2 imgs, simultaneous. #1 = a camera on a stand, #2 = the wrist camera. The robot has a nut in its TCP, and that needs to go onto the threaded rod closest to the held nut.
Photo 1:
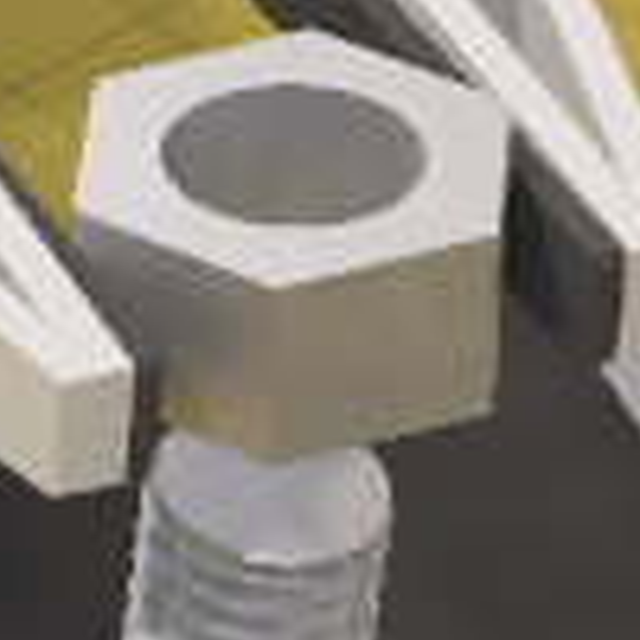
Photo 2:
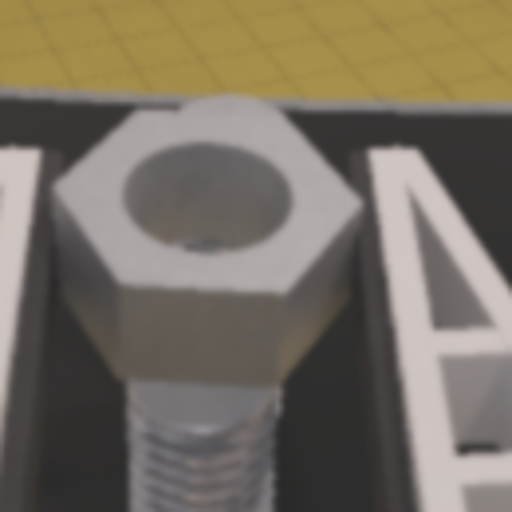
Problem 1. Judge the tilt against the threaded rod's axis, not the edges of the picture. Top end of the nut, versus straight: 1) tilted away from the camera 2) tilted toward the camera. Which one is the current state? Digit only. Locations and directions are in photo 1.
1

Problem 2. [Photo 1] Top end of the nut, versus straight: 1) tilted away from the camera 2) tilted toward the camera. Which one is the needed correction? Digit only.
2

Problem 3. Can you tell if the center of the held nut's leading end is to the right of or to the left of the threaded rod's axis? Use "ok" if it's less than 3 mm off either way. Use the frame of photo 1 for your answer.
ok

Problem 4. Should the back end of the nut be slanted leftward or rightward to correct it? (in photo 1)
It should be slanted rightward.

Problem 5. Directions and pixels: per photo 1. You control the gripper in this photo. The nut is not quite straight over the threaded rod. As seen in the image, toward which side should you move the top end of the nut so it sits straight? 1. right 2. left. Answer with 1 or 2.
1
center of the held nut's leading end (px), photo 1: [289, 337]
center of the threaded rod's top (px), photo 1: [269, 480]
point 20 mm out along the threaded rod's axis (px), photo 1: [326, 82]
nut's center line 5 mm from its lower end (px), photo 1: [291, 230]
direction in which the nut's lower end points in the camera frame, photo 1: [0.07, 0.85, 0.52]
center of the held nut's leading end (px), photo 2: [201, 295]
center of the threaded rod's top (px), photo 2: [201, 381]
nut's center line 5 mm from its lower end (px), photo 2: [205, 238]
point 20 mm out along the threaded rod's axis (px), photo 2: [201, 128]
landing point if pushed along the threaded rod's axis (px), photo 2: [201, 381]
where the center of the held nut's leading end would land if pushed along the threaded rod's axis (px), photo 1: [269, 479]

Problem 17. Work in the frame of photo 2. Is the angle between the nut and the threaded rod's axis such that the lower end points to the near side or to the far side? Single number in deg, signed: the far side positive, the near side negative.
7

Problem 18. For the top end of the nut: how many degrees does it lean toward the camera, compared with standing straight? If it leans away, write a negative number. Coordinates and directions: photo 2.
+7°
